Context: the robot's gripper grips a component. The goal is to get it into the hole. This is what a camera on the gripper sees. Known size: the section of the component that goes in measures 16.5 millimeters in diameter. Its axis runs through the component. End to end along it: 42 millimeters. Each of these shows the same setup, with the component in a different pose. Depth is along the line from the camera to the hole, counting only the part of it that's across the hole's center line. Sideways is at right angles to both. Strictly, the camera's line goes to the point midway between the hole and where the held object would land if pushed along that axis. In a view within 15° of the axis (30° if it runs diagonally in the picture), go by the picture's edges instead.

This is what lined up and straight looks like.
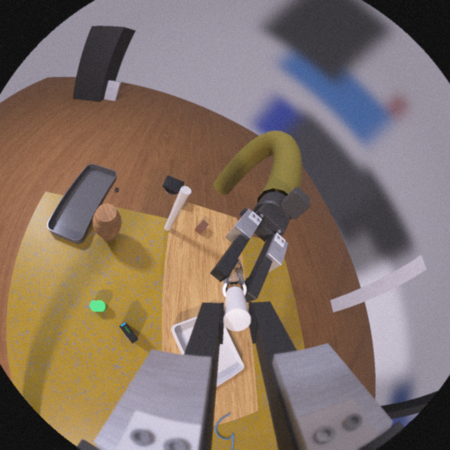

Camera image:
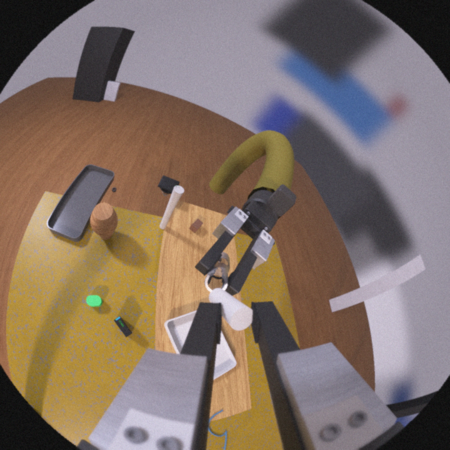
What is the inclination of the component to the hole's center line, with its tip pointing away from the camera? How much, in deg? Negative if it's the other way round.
+6

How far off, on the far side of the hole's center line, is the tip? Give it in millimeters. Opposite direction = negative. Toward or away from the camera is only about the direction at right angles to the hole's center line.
+3.9

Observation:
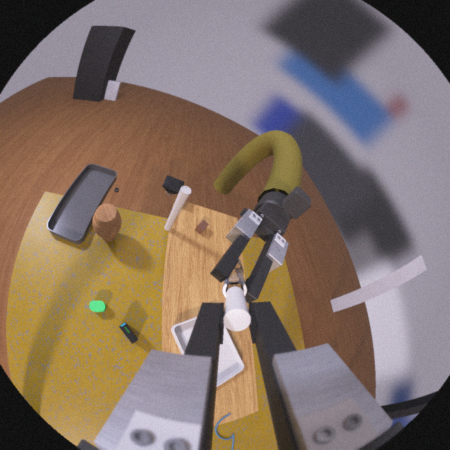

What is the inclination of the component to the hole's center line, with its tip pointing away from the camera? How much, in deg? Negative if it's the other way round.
0

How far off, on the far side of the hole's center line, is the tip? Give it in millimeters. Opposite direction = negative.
0.0

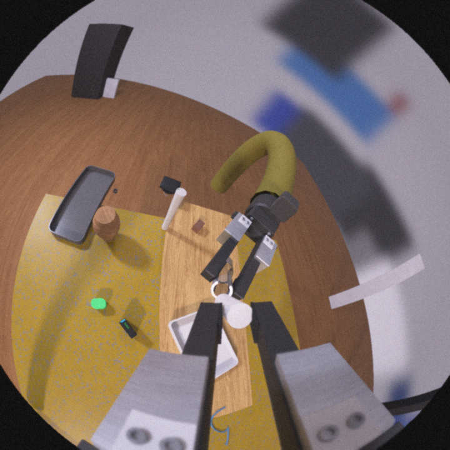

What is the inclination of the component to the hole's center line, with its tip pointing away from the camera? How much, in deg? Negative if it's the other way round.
+16

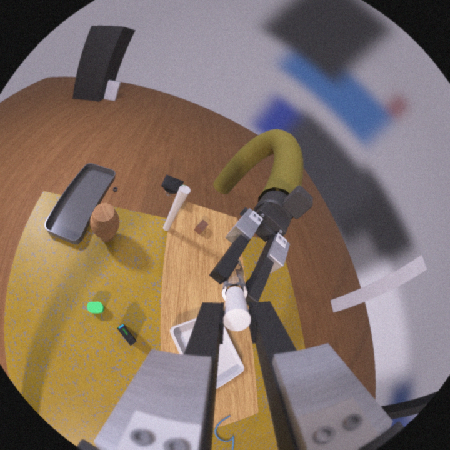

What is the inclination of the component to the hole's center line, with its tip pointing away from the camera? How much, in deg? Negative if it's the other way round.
0

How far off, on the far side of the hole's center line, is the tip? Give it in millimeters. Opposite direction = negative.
+0.1

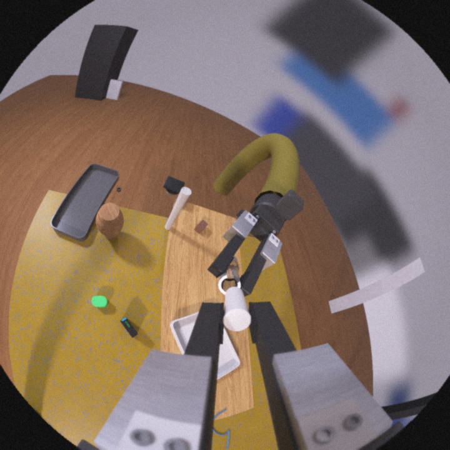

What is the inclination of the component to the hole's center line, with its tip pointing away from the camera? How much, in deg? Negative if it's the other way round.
0

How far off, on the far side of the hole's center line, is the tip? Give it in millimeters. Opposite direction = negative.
+0.3

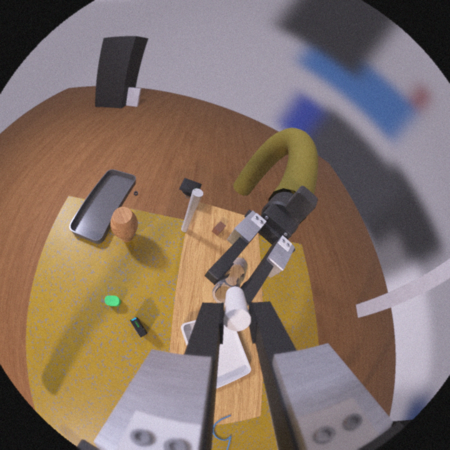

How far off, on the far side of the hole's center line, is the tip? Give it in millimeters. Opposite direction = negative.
-6.9

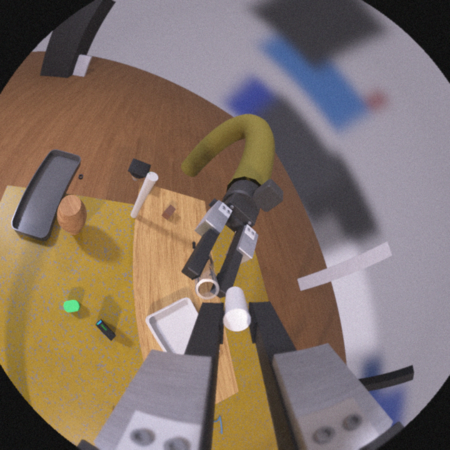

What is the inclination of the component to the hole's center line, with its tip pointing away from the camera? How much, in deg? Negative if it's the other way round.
+10
